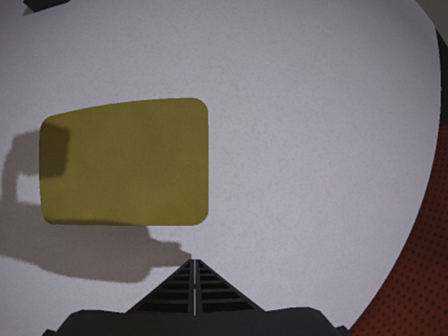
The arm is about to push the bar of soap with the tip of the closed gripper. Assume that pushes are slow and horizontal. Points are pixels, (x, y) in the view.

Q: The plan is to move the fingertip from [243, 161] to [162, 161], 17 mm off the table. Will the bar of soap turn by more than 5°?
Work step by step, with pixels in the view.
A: In the view, it goes mostly left.
The center of mass is at [119, 164].
The push's line passes through the center of mass.
Pushing left, through the center of mass, slides it with almost no turn.
Answer: No
